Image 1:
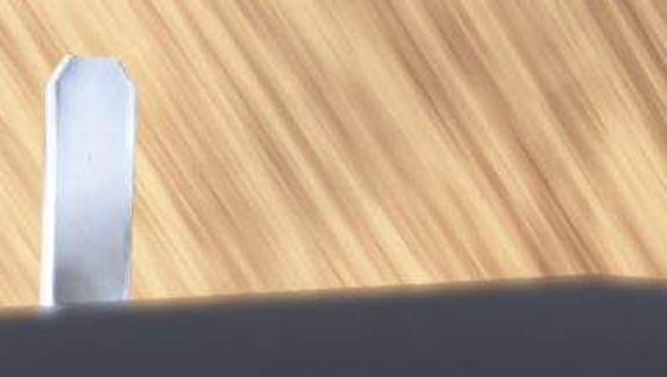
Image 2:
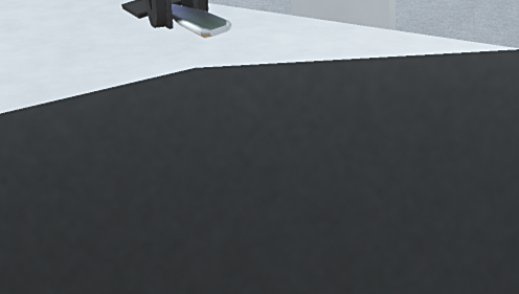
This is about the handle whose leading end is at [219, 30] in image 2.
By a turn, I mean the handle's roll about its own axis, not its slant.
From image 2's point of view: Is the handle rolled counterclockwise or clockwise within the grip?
counterclockwise
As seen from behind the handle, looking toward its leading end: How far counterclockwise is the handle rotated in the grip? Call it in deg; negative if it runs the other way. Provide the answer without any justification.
-11
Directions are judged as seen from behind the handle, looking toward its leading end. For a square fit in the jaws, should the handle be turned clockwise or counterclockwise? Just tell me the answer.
counterclockwise
